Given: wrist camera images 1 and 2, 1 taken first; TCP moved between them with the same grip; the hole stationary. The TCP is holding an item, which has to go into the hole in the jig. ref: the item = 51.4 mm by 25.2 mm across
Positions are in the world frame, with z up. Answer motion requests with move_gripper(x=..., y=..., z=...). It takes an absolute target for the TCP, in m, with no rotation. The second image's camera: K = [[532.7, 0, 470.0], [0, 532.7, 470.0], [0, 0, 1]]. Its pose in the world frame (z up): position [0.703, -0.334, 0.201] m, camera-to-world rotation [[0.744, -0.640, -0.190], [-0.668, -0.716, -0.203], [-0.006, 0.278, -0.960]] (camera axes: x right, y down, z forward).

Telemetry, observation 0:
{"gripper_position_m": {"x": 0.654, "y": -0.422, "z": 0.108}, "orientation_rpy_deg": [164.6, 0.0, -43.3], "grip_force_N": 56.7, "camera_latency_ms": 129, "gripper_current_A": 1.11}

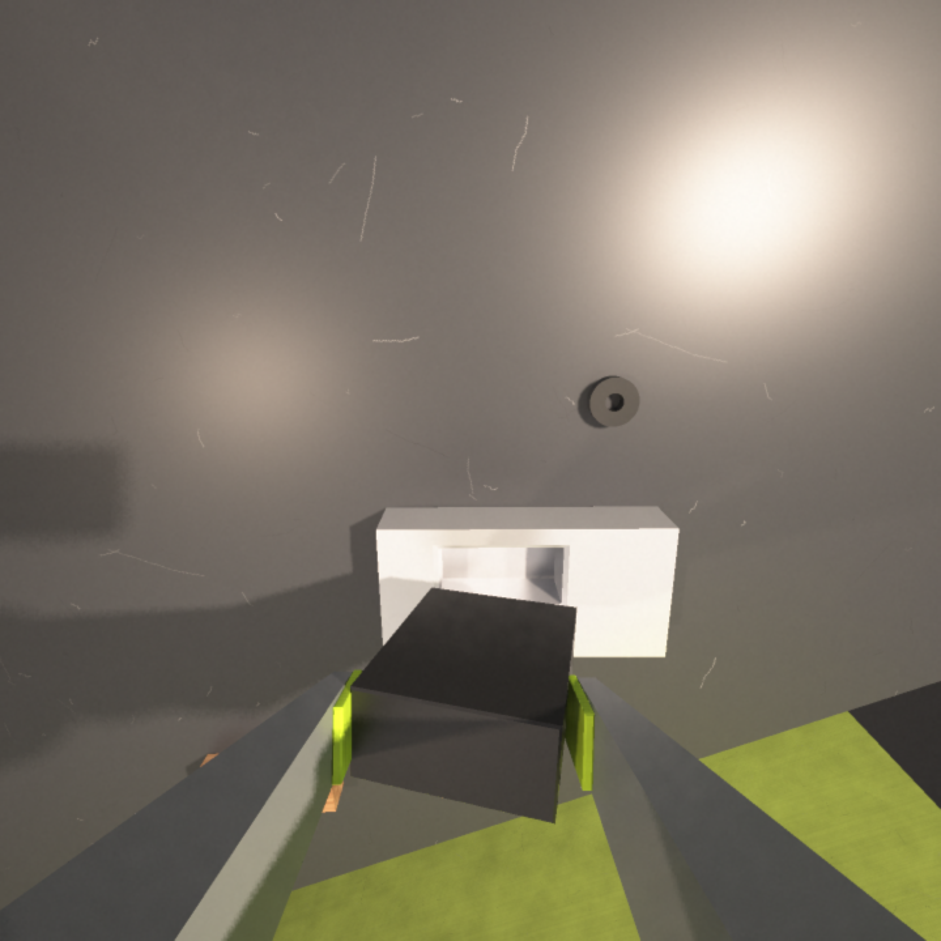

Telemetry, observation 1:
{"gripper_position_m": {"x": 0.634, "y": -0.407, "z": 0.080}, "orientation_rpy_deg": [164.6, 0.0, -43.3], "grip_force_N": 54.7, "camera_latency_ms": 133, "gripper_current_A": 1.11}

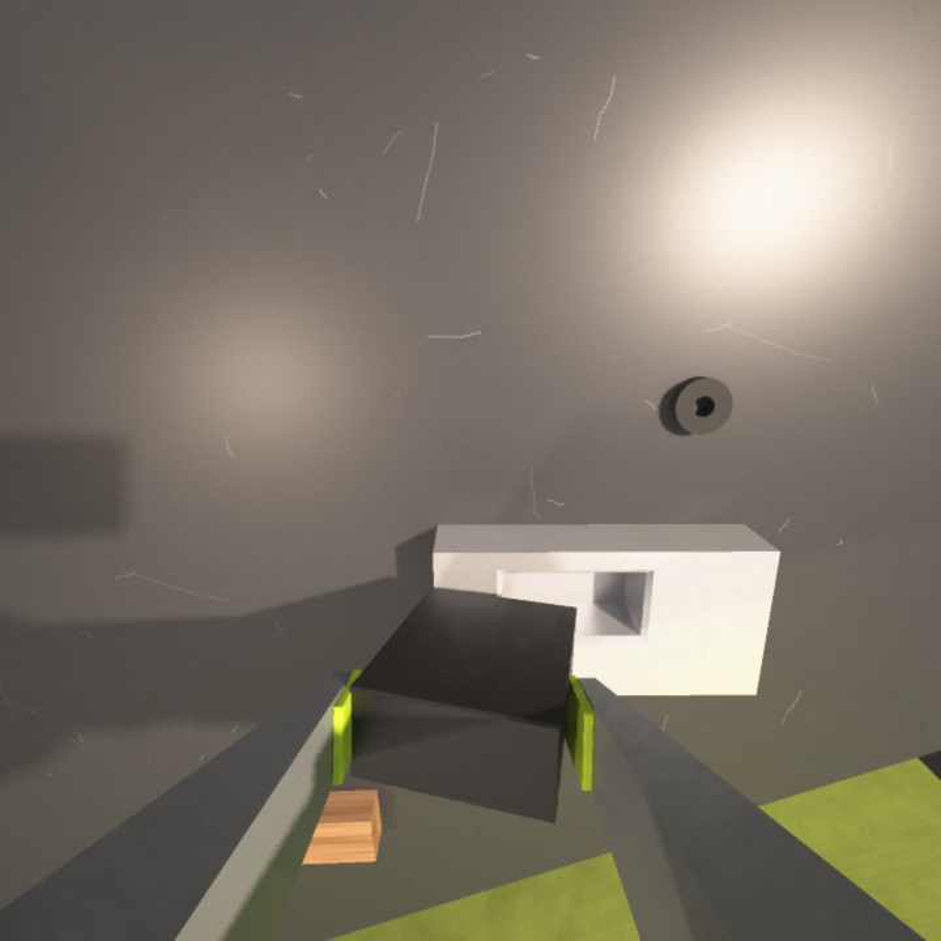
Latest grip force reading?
54.7 N
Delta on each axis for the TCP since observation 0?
{"x": -0.020, "y": 0.015, "z": -0.028}
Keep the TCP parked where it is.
move_gripper(x=0.634, y=-0.407, z=0.080)
